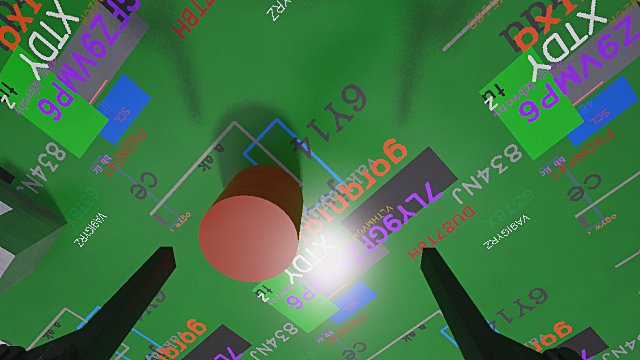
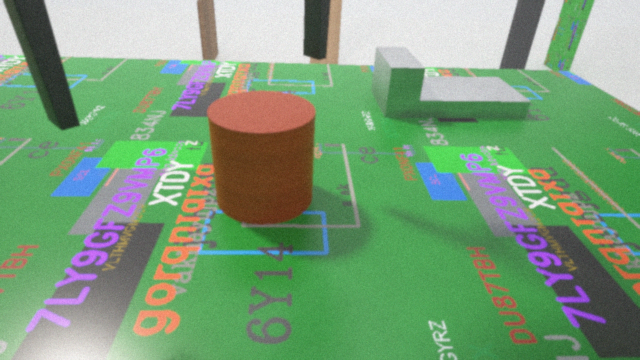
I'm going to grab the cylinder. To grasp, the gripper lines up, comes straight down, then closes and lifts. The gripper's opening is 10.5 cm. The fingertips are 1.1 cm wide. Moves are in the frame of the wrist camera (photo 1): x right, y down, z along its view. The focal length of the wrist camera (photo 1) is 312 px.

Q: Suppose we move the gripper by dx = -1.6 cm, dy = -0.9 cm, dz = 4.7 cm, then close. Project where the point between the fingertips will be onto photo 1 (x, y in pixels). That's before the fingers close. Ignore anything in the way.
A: (276, 221)

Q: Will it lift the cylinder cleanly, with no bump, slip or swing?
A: Yes.
